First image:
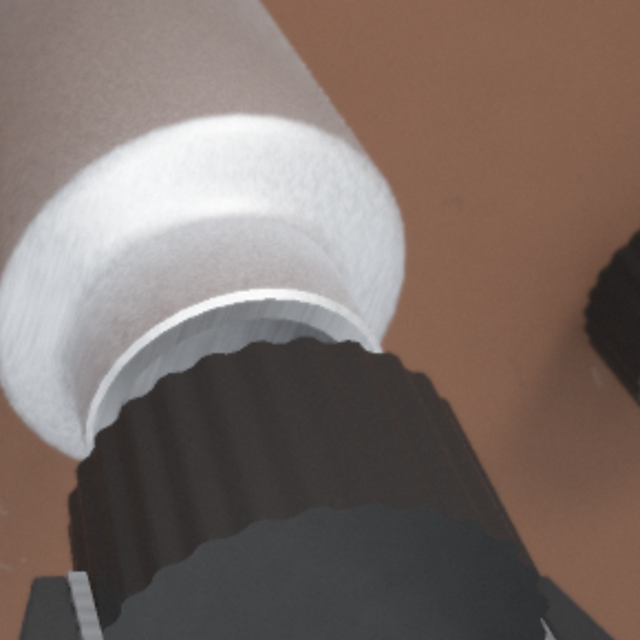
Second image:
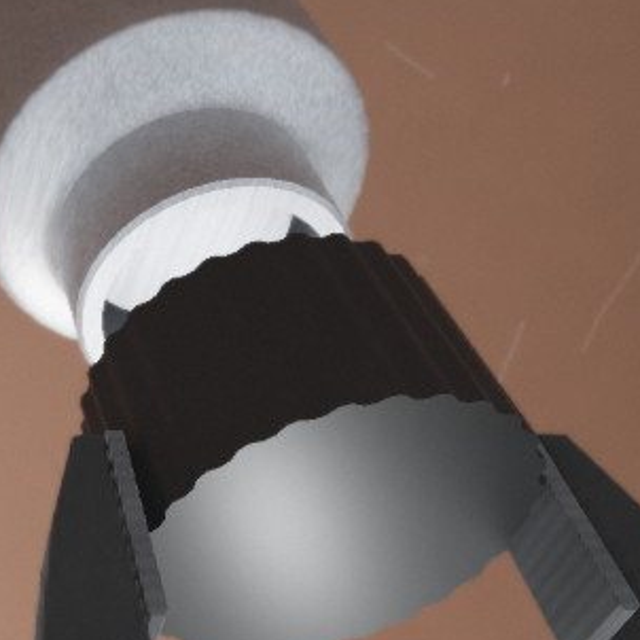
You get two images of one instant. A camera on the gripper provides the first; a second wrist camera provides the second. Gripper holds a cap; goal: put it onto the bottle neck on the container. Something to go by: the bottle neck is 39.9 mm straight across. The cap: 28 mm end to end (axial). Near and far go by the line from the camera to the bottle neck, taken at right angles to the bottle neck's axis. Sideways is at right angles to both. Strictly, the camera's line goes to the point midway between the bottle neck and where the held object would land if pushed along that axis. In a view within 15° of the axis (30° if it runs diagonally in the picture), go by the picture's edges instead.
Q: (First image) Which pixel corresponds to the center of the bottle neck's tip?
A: [234, 423]
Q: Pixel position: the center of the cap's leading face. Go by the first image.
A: [257, 499]
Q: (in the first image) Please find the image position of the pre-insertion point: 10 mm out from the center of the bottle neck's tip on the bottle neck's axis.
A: [252, 471]
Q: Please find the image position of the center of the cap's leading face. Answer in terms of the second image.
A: [254, 382]
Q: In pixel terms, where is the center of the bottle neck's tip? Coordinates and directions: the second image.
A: [215, 304]
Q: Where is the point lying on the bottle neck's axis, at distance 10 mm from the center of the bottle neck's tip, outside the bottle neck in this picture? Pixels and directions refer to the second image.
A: [234, 349]
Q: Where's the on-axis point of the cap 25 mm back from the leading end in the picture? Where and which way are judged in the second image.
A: [325, 525]
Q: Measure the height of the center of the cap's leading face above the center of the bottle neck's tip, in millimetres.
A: 16.0 mm
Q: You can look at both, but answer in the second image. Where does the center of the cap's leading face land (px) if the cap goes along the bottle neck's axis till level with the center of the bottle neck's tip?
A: [222, 306]
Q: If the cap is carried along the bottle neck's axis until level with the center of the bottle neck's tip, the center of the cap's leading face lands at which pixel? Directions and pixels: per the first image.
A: [227, 421]
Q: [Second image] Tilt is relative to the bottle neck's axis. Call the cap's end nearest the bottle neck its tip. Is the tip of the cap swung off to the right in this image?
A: No.
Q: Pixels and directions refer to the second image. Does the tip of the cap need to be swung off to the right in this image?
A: Yes.
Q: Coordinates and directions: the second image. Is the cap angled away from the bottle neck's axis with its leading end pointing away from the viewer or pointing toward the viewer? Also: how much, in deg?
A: Toward, 2°
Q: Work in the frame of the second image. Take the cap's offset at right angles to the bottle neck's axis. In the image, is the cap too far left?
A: No
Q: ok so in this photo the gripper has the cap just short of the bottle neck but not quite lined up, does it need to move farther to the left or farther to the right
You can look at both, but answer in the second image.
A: farther to the left
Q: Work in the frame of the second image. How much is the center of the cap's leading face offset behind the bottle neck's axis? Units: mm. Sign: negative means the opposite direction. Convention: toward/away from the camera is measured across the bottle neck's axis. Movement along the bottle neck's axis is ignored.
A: 0.9
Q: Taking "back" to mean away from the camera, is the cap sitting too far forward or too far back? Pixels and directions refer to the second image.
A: too far back
